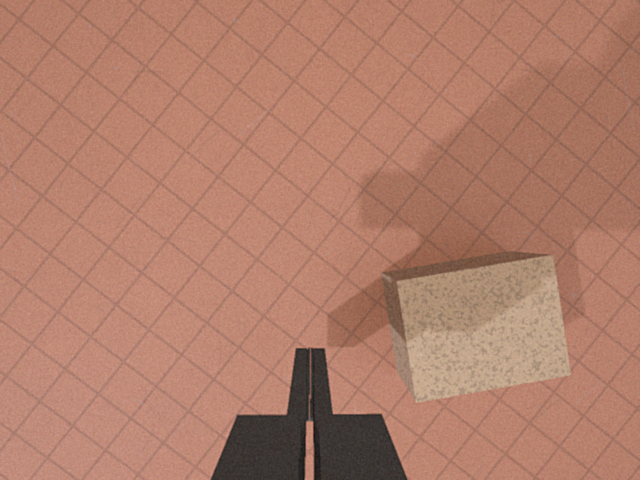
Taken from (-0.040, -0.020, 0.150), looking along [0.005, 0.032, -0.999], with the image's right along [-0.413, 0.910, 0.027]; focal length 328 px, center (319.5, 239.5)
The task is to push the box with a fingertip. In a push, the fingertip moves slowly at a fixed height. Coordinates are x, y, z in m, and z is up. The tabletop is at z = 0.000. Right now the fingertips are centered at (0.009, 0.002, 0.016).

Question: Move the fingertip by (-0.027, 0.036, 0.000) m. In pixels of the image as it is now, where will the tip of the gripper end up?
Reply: (417, 341)

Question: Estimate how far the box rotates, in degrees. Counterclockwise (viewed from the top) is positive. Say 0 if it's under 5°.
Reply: 0
